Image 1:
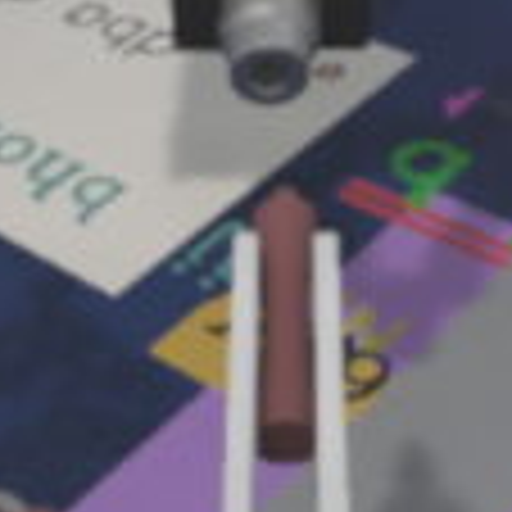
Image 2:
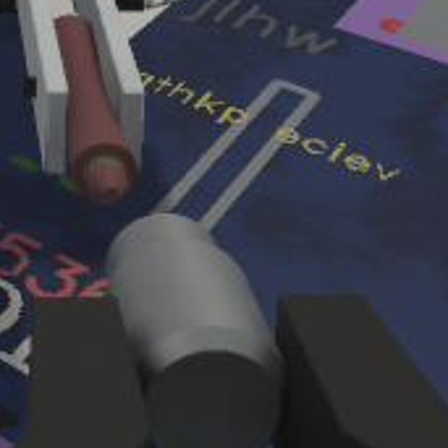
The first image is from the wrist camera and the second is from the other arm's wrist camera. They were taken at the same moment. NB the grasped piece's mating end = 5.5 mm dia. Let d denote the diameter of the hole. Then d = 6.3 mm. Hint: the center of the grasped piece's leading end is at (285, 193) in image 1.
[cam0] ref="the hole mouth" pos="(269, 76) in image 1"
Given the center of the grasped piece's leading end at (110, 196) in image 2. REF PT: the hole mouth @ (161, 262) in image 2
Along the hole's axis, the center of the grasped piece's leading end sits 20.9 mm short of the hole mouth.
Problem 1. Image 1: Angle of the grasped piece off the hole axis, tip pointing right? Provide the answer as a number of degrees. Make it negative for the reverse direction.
0

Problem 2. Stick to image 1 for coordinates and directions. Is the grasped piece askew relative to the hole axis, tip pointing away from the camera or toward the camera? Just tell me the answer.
away

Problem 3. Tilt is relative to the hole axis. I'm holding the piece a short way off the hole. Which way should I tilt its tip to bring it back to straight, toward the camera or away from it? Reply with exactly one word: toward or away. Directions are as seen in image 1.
toward

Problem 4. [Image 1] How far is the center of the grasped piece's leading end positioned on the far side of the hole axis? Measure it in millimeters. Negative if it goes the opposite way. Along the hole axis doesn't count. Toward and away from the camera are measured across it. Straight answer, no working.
3.7
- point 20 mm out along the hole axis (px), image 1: (267, 171)
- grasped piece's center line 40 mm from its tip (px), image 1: (285, 411)
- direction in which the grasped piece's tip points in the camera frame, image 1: [0.04, -0.77, 0.64]
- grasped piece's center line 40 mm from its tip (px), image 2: (73, 53)
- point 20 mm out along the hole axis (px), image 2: (131, 173)
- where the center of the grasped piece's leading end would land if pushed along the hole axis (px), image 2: (138, 291)
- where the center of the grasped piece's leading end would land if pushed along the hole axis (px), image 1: (285, 94)

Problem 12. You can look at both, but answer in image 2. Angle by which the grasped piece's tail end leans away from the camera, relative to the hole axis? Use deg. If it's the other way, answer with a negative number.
-4

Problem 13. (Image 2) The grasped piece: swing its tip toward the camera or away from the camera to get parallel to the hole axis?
toward

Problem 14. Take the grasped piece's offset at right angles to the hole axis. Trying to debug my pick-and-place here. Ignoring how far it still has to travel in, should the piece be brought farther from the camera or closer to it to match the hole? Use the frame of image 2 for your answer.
Closer

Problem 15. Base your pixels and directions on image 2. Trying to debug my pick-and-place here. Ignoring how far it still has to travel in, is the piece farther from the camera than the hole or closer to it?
Farther

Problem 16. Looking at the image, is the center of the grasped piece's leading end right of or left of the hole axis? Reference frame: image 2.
left

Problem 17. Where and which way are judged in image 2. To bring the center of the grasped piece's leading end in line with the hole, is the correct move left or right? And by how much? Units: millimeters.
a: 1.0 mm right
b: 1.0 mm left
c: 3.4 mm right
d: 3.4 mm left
c
